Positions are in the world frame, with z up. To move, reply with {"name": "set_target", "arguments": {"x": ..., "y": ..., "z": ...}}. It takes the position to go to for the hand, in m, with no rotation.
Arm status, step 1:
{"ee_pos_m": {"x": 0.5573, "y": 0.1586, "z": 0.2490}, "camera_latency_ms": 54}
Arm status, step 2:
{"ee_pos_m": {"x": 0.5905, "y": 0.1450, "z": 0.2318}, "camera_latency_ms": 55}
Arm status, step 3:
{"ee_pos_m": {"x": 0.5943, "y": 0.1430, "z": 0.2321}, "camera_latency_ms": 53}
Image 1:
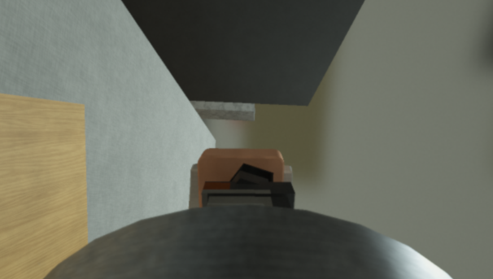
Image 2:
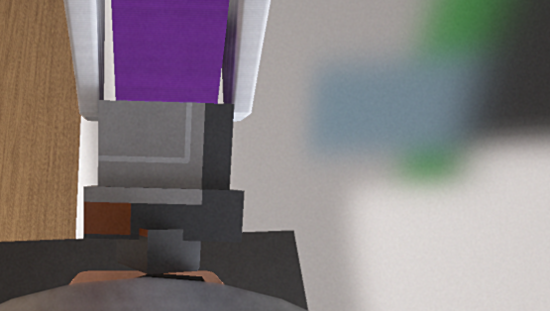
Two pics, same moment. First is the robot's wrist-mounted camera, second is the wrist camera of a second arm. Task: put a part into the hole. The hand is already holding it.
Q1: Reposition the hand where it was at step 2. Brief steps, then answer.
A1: Now at {"x": 0.5943, "y": 0.1430, "z": 0.2321}
Move by {"x": -0.0038, "y": 0.0020, "z": -0.0003}
x: 0.5943 - 0.0038 = 0.5905
y: 0.1430 + 0.0020 = 0.1450
z: 0.2321 - 0.0003 = 0.2318
So: {"name": "set_target", "arguments": {"x": 0.5905, "y": 0.1450, "z": 0.2318}}
